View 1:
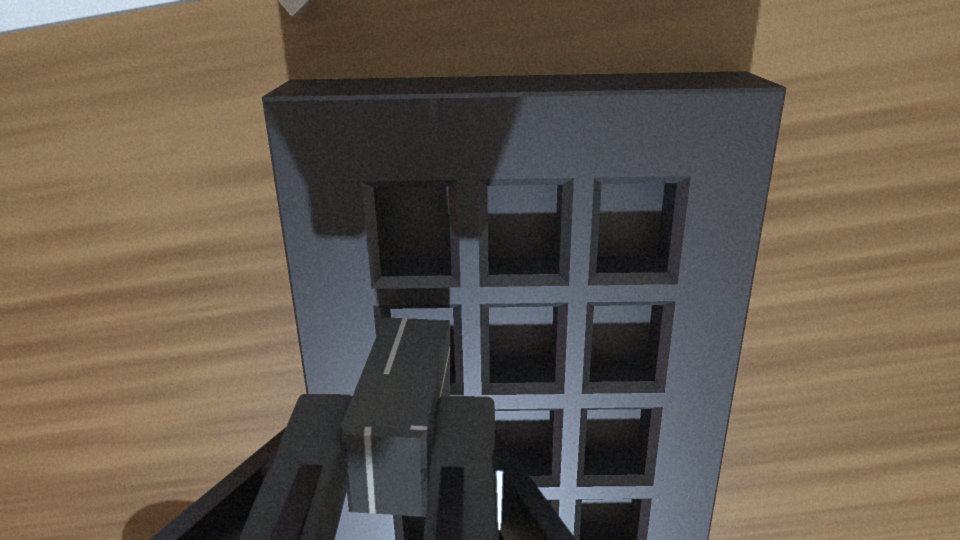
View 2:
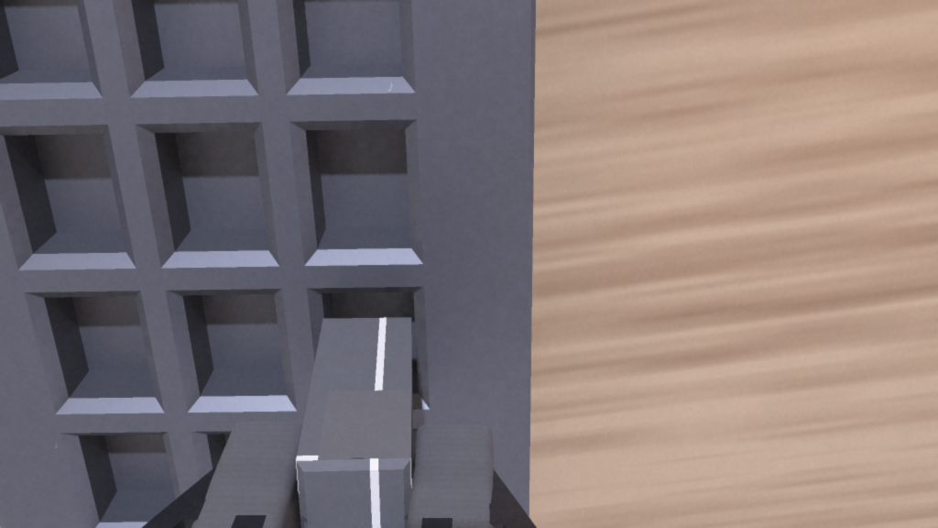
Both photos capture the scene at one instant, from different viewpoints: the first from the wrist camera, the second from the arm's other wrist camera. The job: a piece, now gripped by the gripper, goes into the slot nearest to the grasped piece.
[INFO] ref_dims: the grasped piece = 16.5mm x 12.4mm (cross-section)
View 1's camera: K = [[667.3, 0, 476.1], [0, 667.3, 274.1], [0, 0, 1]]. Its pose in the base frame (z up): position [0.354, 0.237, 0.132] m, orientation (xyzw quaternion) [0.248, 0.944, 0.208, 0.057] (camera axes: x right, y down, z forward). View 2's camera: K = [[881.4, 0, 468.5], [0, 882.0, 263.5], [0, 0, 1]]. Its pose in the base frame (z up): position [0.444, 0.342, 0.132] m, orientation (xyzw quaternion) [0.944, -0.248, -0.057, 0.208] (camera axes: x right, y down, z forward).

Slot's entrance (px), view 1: (420,351)
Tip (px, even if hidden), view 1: (418,354)
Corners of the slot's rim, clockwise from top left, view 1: (382,313), (452,312), (455,388), (389,389)
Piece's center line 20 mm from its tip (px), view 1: (400,418)
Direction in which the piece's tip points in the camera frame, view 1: [0.07, -0.42, 0.90]
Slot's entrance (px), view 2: (370,350)
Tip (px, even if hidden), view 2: (369,365)
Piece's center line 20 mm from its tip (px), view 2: (362,448)
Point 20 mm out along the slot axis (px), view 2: (353,431)
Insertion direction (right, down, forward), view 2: [0.00, -0.42, 0.91]
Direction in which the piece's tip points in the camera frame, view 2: [-0.06, -0.42, 0.91]
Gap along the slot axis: 2.4 mm
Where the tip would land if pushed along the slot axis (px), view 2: (371,356)
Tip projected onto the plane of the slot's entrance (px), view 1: (419,347)

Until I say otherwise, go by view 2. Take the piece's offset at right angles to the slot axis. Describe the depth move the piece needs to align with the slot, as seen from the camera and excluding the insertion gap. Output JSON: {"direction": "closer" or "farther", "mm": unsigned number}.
{"direction": "closer", "mm": 1.0}

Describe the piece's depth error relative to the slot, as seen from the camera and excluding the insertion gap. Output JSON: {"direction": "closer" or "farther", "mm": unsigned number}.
{"direction": "farther", "mm": 1.0}

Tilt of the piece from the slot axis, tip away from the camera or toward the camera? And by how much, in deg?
1 degree away

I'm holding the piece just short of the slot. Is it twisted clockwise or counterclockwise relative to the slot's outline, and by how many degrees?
Clockwise, 2 degrees.

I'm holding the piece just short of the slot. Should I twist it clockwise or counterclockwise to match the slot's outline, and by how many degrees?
Counterclockwise, 2 degrees.

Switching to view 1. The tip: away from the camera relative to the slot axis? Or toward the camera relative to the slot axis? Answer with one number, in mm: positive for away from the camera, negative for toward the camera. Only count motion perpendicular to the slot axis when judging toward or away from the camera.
-1.0

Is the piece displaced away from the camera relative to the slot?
No

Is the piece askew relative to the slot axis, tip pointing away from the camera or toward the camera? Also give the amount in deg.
1 degree toward

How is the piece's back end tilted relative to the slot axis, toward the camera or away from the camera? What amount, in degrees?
1 degree away
